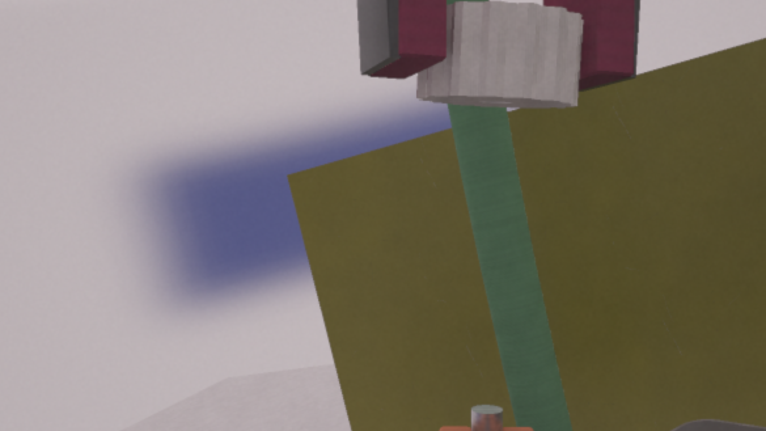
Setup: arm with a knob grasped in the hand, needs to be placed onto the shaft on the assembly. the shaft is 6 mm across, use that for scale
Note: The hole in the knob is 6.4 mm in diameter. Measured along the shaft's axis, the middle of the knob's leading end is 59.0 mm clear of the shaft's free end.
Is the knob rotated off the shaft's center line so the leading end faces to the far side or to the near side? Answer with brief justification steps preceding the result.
Leading end at (495, 102)
10 mm back along its center line: (499, 49)
If it were straight, that would be at (496, 50)
The difference has a component of 0.9 px to the near side
At about 1.14 px/mm, that's 0.9 / 1.14 = 0.8 mm
Its rear end leans asin(0.8 / 10) = 5° that way, so its leading end points to the far side
Final answer: Far side

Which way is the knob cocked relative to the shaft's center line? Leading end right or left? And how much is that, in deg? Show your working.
Leading end at (495, 102)
10 mm back along its center line: (499, 49)
If it were straight, that would be at (496, 50)
The difference has a component of 2.7 px right
At about 5.26 px/mm, that's 2.7 / 5.26 = 0.5 mm
Its rear end leans asin(0.5 / 10) = 3° that way, so its leading end points left
Final answer: Left, 3 degrees
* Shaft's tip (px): (487, 409)
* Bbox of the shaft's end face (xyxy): [471, 405, 502, 413]
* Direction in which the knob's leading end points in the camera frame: [-0.05, 0.99, 0.11]
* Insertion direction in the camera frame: [-0.01, 1.00, 0.03]
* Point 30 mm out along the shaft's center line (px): (488, 253)
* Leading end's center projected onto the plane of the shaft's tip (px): (493, 407)
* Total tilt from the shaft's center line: 5 degrees
